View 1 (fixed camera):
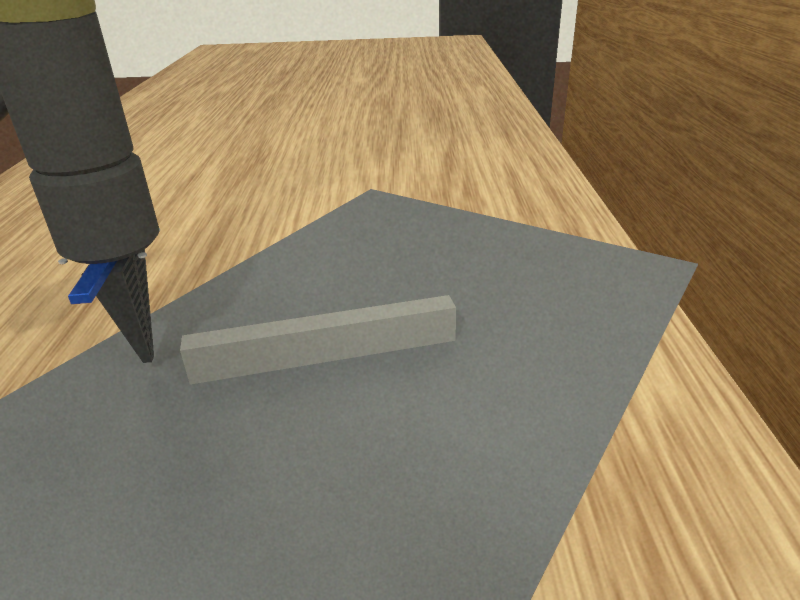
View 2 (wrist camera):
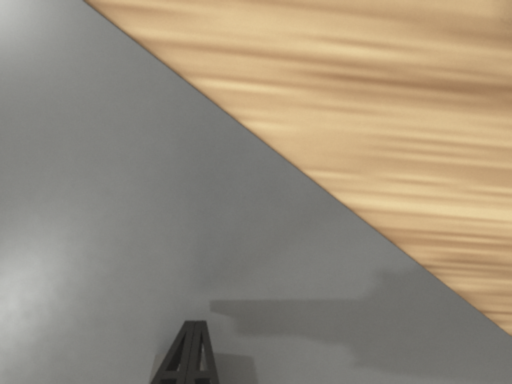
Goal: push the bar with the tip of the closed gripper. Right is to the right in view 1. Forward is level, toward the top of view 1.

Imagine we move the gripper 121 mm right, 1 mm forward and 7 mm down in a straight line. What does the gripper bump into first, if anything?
The bar
